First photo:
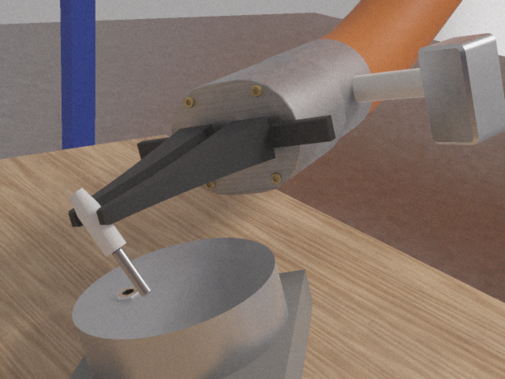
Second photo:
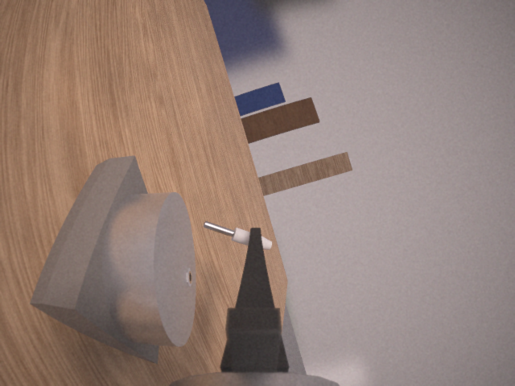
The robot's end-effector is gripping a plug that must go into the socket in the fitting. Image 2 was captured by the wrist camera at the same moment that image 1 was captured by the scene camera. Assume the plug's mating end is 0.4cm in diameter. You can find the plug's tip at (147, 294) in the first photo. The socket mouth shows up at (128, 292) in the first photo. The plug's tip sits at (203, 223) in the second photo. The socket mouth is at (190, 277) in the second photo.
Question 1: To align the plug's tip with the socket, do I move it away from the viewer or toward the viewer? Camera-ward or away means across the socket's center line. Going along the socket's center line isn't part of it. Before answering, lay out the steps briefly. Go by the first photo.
The first photo: leading end at (147, 294), socket at (128, 292)
The second photo: leading end at (203, 223), socket at (190, 277)
Let g be the gap along the axis, d the offset away from the first photo's camera, and s the offset to the right in the first photo
s ≈ 6.1 mm
In the first photo it looks -2.8 mm out along the axis: 0.92 g + 0.39 d = -2.8
In the second photo it looks -29.7 mm across the axis (down is positive): 1.0 d - 0.09 s = -29.7
Solving: g = 9.3 mm, d = -29.2 mm
Answer: away
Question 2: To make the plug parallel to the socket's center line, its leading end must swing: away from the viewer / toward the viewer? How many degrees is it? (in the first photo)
away, 18 degrees
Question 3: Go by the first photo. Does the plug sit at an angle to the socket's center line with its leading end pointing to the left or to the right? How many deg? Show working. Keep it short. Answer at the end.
Leading end at (147, 294)
30 mm back along its center line: (95, 219)
If it were straight, that would be at (121, 211)
The difference has a component of 28.1 px to the left
At about 3.15 px/mm, that's 28.1 / 3.15 = 8.9 mm
Its back end leans asin(8.9 / 30) = 17° that way, so its leading end points to the right
Answer: right, 17 degrees
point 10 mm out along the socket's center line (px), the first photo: (120, 267)
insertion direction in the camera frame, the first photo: [0.23, 0.92, 0.31]
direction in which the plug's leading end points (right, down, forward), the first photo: [0.57, 0.82, 0.06]
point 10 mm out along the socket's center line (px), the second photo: (207, 277)
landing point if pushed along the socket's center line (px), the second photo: (187, 224)
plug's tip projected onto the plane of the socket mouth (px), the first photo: (155, 318)
